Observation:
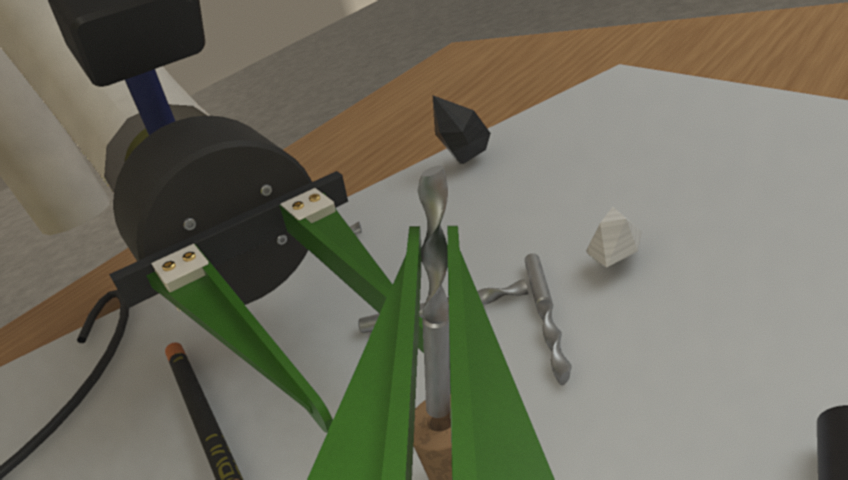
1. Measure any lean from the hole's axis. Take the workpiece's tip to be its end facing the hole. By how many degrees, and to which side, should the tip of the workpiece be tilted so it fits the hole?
15° to the right

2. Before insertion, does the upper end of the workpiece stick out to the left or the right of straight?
right

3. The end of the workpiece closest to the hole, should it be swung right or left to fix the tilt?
It should be swung right.
